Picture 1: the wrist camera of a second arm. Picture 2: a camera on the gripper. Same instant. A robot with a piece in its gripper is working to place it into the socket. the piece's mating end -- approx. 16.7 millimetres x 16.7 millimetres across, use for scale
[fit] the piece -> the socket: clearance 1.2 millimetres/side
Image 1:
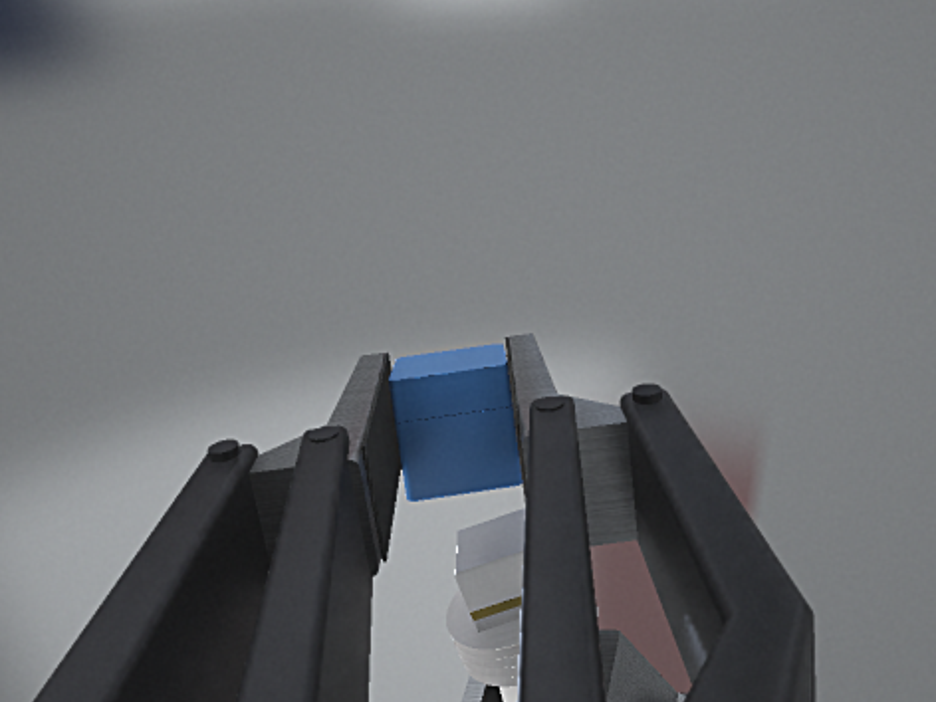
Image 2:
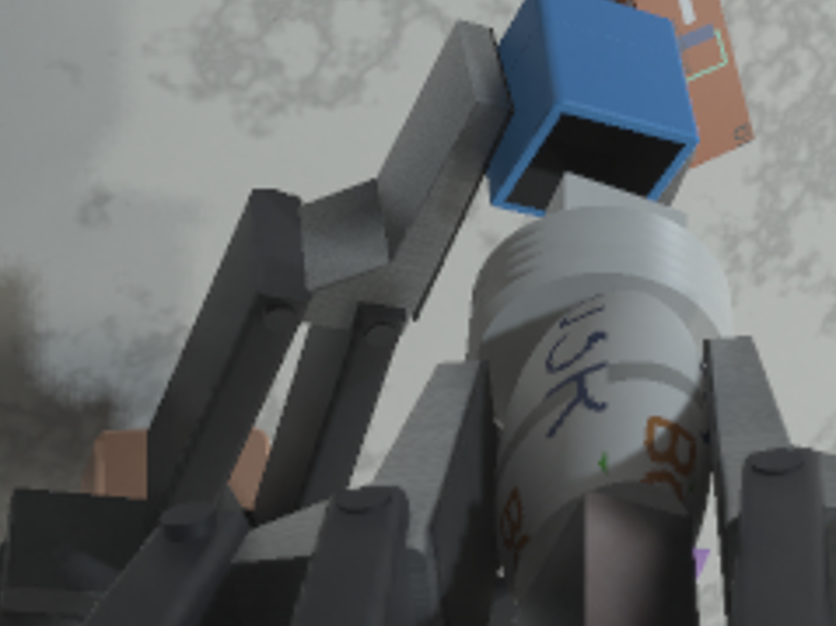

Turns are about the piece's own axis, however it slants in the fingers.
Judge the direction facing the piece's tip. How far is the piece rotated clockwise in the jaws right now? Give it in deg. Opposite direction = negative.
-28.4
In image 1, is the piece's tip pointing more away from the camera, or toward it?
Toward
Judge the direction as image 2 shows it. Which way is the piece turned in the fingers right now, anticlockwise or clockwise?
Clockwise
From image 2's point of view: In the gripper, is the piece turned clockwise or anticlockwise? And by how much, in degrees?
Clockwise, 28.4°
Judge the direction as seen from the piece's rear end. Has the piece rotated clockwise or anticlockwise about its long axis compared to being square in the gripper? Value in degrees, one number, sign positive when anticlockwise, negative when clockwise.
-28.4
